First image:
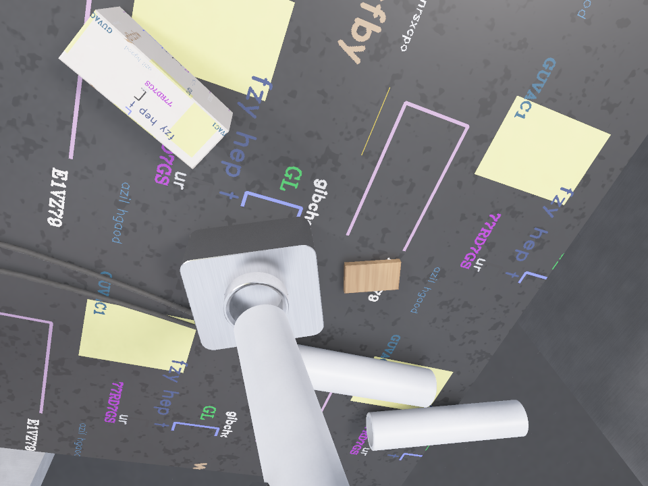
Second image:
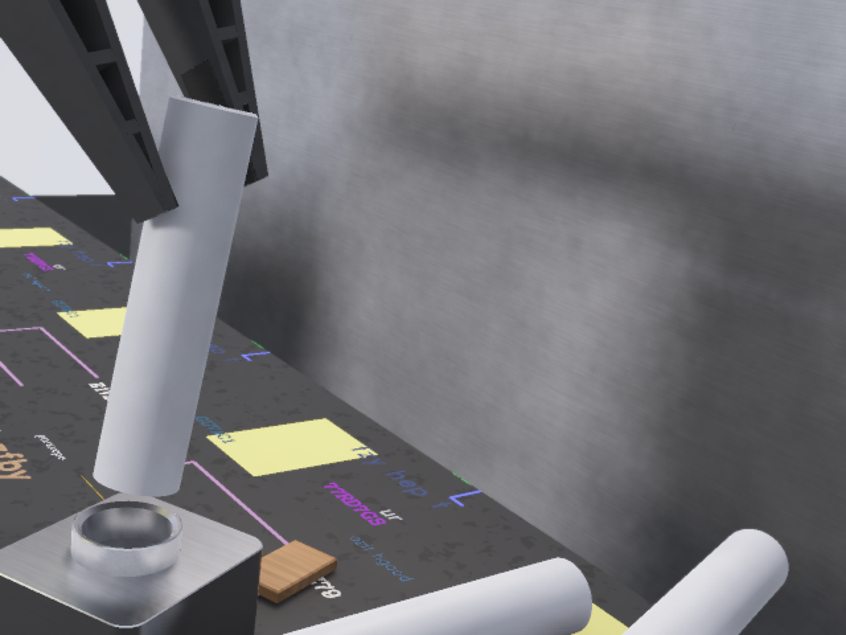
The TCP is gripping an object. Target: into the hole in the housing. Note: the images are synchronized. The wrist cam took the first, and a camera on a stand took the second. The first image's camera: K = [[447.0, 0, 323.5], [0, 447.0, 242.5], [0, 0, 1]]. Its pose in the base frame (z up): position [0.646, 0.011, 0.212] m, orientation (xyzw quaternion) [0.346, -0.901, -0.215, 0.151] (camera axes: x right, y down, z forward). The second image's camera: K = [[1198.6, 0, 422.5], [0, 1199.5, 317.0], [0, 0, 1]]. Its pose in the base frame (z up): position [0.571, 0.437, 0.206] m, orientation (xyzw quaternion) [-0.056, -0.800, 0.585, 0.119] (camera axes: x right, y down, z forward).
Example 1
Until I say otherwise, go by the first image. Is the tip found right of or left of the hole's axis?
right
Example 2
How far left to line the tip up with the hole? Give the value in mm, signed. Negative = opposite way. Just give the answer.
2.3
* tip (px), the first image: (261, 326)
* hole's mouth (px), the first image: (256, 309)
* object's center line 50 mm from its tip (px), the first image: (286, 414)
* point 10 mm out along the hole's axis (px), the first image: (256, 322)
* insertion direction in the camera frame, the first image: [-0.12, -0.49, 0.86]
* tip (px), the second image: (136, 480)
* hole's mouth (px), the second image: (127, 523)
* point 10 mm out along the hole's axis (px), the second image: (129, 492)
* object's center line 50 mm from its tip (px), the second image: (171, 313)
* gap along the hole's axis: 12.8 mm
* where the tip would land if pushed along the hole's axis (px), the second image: (134, 520)
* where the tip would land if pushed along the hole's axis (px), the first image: (261, 309)
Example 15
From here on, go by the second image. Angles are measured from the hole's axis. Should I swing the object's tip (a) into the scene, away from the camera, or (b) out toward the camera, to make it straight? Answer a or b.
a
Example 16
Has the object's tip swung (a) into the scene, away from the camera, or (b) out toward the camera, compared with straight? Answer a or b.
b
